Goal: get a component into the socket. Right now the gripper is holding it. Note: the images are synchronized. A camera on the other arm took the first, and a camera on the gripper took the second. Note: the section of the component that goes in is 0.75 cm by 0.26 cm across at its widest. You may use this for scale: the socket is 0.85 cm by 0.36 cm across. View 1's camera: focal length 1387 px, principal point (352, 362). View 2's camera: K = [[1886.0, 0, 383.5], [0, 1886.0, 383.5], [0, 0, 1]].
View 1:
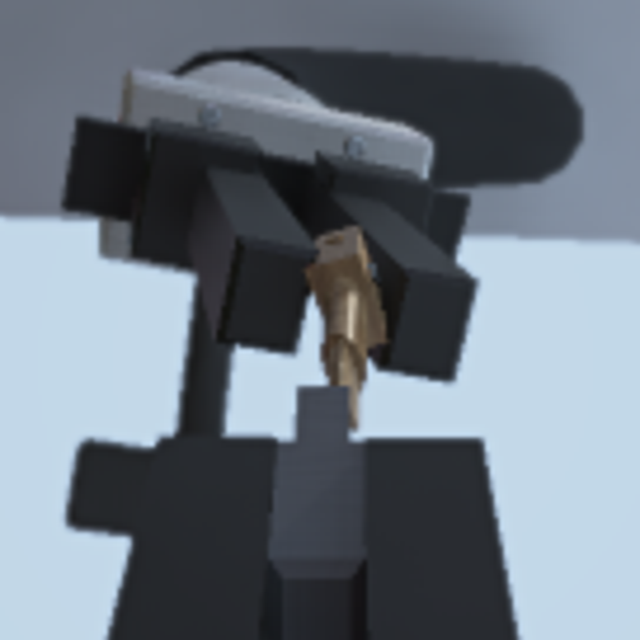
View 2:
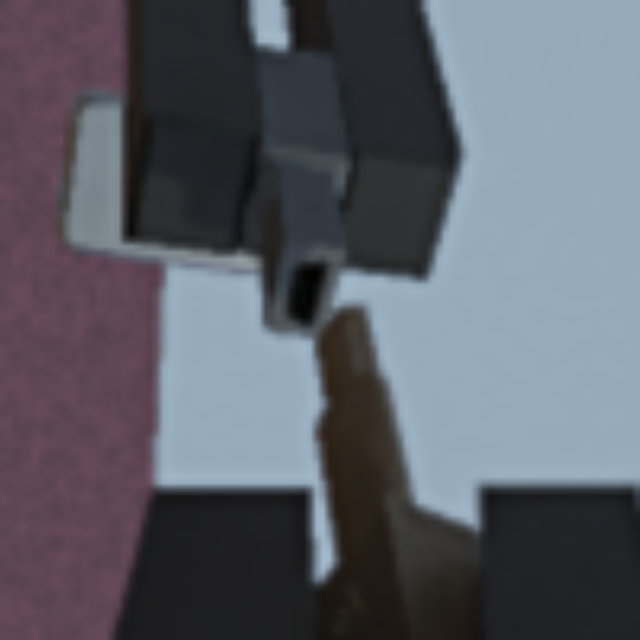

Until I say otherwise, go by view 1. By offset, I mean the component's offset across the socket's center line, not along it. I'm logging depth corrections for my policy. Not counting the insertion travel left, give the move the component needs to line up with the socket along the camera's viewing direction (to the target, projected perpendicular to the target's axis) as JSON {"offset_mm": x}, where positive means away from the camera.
{"offset_mm": -2.1}
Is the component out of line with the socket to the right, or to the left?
right
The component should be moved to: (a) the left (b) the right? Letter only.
a
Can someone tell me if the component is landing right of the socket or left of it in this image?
It's landing right of it.
